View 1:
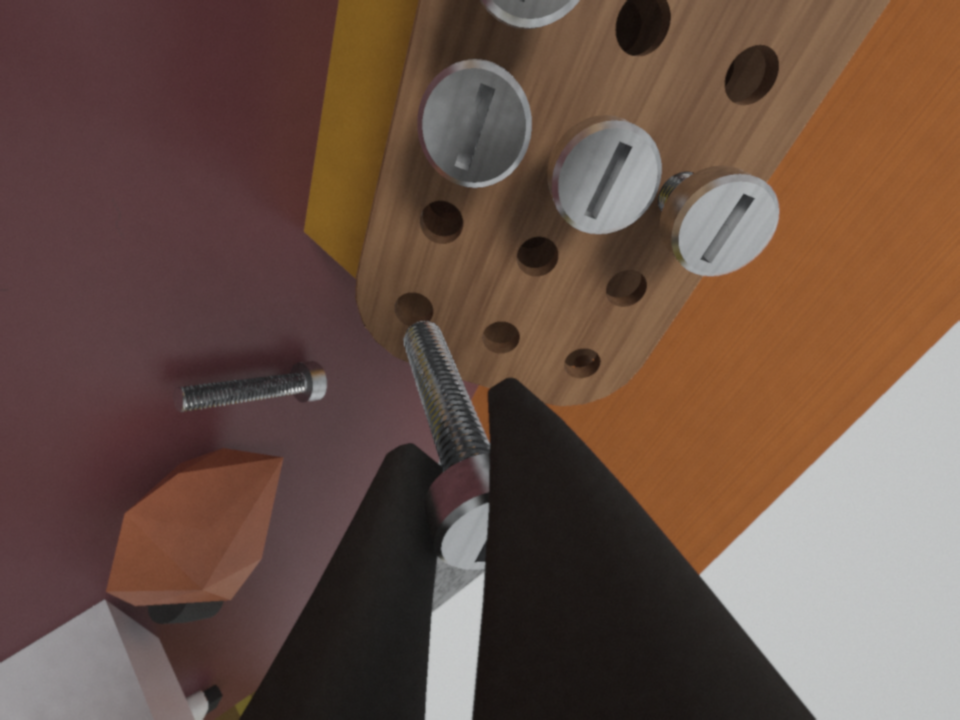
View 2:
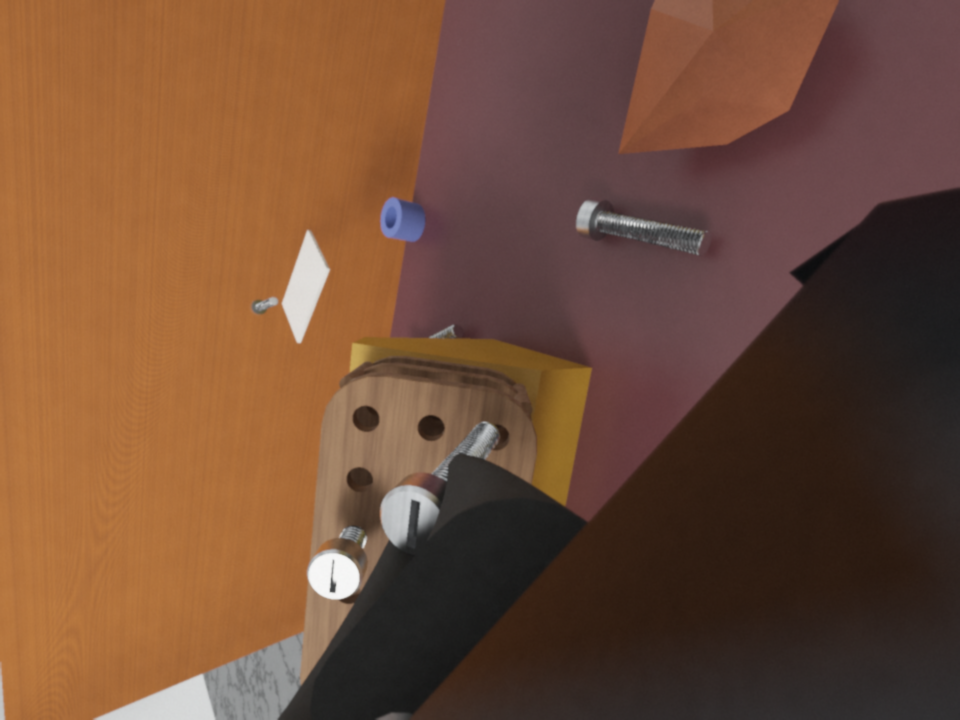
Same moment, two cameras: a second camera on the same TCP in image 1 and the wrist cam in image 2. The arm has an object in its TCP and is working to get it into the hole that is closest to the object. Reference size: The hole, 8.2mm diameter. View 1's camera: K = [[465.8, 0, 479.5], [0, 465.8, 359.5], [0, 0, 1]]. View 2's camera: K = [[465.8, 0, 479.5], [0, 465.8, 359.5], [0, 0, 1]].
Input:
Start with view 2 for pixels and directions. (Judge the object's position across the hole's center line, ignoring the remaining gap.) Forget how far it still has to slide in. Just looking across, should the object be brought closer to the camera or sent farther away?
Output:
farther away
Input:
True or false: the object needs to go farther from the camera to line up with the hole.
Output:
True
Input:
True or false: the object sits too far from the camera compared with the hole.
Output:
False
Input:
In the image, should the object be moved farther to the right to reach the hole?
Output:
Yes
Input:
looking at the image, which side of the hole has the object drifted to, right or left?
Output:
left
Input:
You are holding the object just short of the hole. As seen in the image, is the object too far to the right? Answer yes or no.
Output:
No
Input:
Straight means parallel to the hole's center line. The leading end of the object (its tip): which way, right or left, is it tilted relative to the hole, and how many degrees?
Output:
Right, 17°
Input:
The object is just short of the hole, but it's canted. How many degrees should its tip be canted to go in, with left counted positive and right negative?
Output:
+17°
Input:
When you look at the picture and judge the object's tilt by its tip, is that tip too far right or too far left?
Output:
The tip is too far right.
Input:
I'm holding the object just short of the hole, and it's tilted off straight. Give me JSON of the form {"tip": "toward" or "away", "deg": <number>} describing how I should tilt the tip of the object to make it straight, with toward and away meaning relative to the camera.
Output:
{"tip": "away", "deg": 2}
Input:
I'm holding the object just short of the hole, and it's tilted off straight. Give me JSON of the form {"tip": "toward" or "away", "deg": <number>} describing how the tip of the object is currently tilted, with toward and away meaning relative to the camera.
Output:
{"tip": "toward", "deg": 2}
